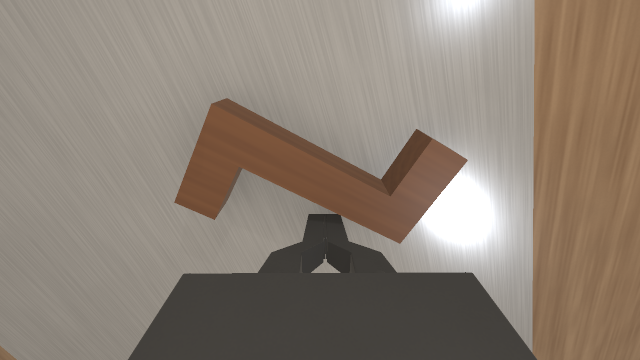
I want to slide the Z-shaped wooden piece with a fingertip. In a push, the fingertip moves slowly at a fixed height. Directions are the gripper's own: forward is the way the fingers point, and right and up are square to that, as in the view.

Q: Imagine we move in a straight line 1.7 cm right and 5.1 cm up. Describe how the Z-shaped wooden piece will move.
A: It slides, and turns counterclockwise by about 35° (seen from above).

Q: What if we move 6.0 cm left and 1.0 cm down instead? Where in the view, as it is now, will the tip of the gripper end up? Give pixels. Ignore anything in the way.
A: (214, 239)
